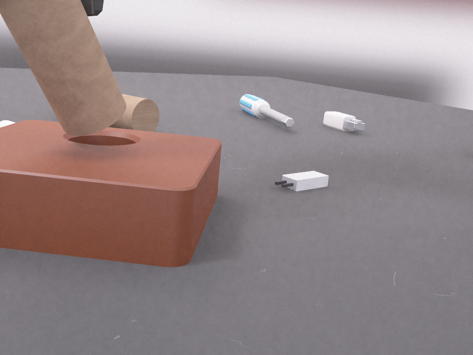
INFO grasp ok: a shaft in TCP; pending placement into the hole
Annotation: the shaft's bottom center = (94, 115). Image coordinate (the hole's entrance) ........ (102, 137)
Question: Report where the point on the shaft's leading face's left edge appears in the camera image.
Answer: (63, 125)
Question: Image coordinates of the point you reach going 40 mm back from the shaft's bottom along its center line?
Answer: (50, 25)
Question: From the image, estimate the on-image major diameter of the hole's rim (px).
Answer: 69 px
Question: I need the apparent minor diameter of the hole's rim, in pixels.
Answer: 13 px
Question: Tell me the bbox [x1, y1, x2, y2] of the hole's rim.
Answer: [67, 131, 136, 144]
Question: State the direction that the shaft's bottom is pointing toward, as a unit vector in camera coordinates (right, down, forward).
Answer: [0.24, 0.75, 0.62]
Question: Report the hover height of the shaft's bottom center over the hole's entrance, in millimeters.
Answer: 12 mm
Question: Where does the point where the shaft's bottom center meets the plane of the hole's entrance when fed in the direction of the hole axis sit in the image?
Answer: (94, 144)
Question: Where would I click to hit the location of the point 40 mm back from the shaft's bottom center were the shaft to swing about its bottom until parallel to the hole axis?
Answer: (97, 13)
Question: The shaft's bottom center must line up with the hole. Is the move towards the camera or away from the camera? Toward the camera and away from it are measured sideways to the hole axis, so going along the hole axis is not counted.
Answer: away
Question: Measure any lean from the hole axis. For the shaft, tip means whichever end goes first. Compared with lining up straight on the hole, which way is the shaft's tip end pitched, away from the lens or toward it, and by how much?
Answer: Away from the lens, 21°
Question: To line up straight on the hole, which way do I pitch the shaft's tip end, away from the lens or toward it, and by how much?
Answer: Toward the lens, 21°
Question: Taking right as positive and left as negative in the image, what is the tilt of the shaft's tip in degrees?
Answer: 24°
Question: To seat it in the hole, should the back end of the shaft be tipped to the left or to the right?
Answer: right
